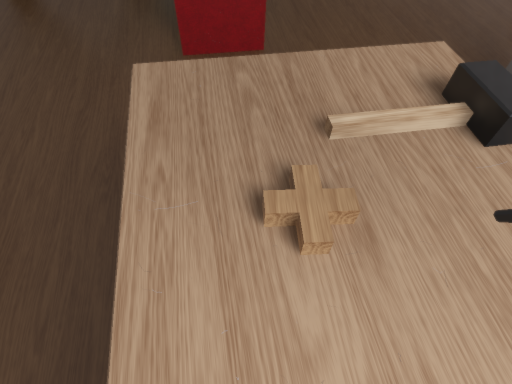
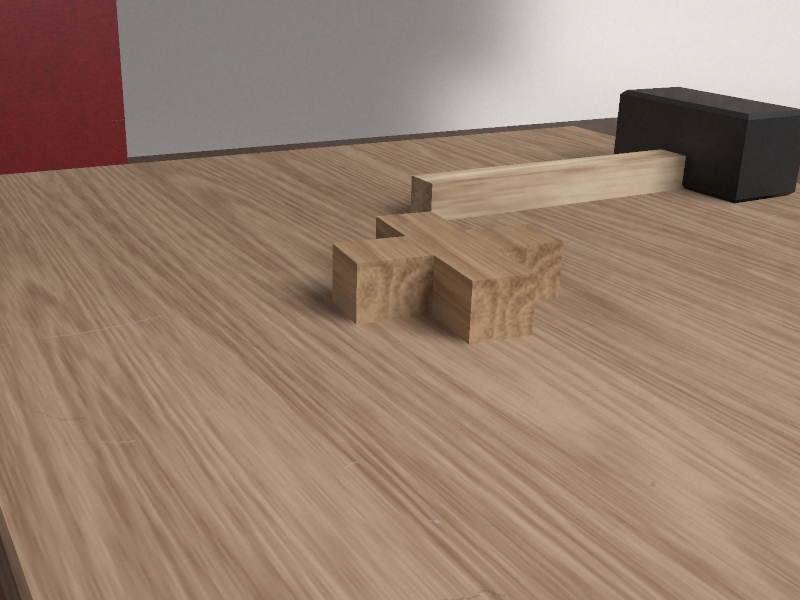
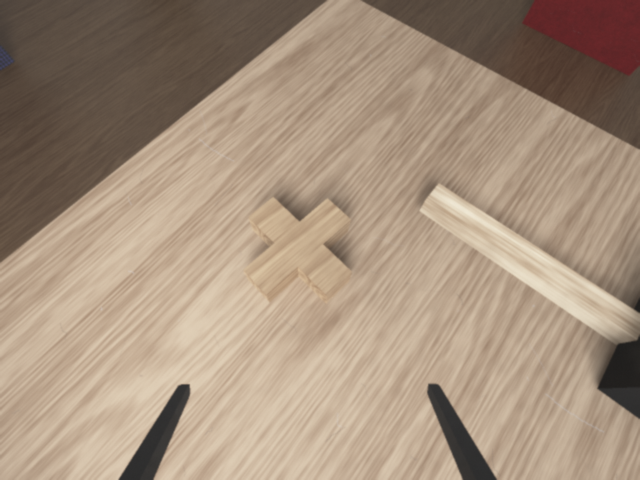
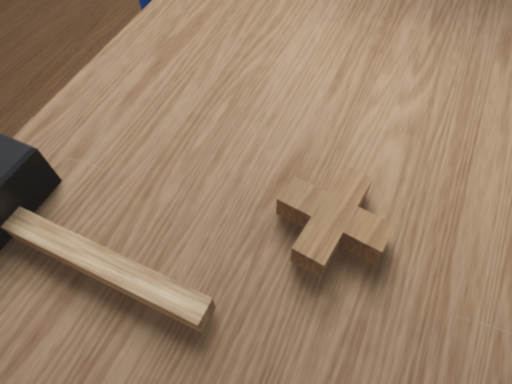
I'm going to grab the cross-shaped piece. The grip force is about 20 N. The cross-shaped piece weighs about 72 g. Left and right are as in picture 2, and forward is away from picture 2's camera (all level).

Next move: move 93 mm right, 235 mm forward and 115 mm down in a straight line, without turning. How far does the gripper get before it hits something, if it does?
About 243 mm
